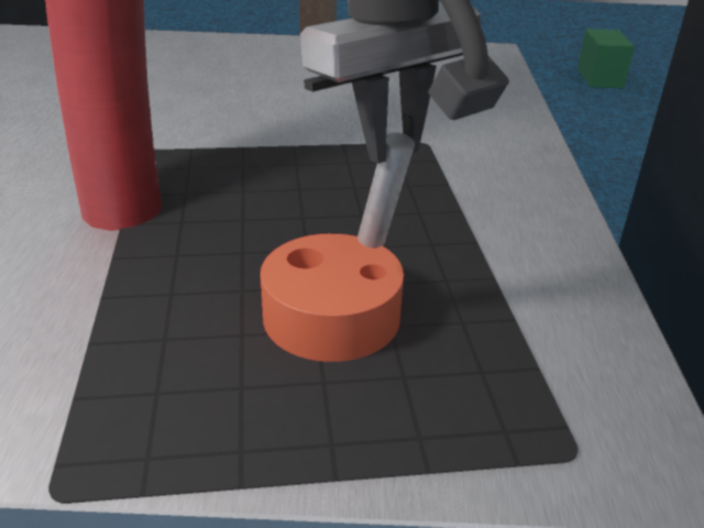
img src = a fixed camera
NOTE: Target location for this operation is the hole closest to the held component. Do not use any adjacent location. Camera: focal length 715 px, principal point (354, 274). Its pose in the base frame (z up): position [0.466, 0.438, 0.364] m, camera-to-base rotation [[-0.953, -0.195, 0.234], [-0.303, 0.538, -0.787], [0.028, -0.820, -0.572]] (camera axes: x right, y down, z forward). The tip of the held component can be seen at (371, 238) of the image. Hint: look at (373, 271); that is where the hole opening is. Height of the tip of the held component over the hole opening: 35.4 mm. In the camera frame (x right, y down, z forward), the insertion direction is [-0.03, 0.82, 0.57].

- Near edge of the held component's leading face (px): (370, 248)
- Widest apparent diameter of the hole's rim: 27 px
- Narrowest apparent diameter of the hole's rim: 15 px
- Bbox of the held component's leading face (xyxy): [358, 229, 384, 248]
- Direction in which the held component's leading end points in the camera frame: [-0.19, 0.70, 0.69]
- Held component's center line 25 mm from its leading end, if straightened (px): (372, 209)
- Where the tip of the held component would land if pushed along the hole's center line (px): (369, 277)

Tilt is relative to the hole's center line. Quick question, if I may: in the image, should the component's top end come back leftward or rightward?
It should come back 10° leftward.

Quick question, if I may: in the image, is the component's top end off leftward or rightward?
It is off 10° rightward.

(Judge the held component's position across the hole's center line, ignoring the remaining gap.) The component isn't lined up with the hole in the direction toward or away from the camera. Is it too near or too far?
Too near

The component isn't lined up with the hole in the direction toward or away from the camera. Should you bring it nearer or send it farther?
Farther

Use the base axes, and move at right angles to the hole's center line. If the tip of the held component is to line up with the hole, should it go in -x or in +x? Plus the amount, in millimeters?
0.5 mm -x

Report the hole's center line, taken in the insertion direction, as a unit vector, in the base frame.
[0.00, 0.00, -1.00]

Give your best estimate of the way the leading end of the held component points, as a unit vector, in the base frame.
[0.21, -0.11, -0.97]

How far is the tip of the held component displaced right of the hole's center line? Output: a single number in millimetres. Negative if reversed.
-2.6

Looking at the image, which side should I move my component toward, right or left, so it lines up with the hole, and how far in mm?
Right, 2.6 mm

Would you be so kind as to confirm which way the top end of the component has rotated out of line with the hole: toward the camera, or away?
Toward

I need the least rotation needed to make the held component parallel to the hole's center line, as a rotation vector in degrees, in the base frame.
[6, 12, 0]
